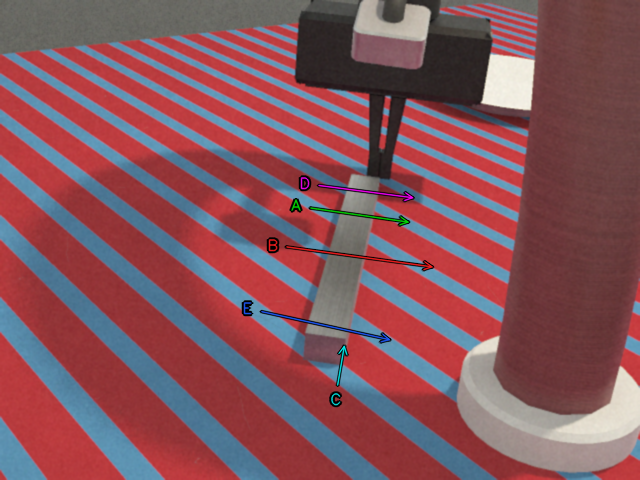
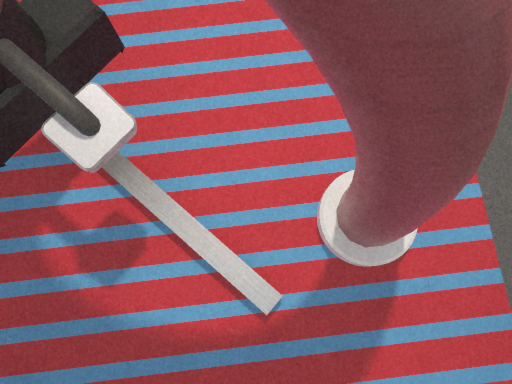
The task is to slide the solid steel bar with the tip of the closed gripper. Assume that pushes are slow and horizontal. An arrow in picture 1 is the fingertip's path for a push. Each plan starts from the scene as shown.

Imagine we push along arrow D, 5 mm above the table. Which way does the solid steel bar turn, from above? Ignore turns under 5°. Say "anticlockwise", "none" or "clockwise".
clockwise

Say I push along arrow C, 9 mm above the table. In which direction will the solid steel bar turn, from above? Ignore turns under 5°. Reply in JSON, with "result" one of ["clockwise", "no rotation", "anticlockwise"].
{"result": "no rotation"}
